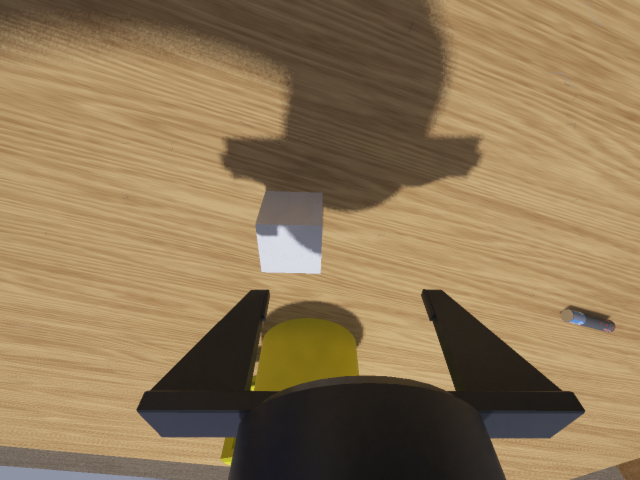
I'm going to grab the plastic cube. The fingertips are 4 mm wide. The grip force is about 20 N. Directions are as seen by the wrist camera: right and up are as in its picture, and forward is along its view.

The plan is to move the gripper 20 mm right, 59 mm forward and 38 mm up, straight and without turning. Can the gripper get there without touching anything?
No

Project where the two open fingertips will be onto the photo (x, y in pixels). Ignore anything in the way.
(317, 217) and (421, 217)

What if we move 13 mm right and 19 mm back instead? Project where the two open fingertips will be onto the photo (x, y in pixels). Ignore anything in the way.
(295, 301) and (473, 301)

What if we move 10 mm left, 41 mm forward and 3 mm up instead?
(264, 275) and (379, 274)

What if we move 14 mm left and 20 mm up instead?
(237, 248) and (389, 247)

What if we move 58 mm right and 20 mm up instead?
(400, 245) and (553, 245)
